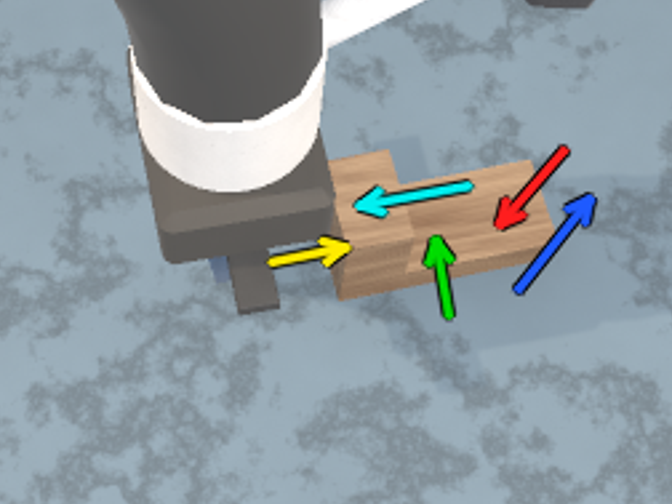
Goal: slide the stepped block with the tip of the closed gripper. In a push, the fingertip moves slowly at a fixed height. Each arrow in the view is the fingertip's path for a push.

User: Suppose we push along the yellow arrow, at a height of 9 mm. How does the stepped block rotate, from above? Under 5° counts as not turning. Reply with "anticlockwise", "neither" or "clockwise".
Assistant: neither
